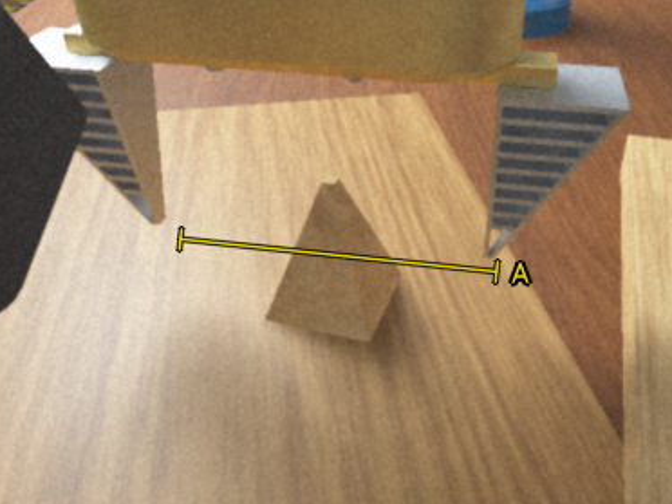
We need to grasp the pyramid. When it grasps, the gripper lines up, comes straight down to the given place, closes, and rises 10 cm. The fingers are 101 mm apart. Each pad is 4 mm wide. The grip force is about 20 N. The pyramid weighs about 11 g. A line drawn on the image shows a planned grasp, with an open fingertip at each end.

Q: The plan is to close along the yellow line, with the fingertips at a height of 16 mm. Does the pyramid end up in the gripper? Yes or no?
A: Yes
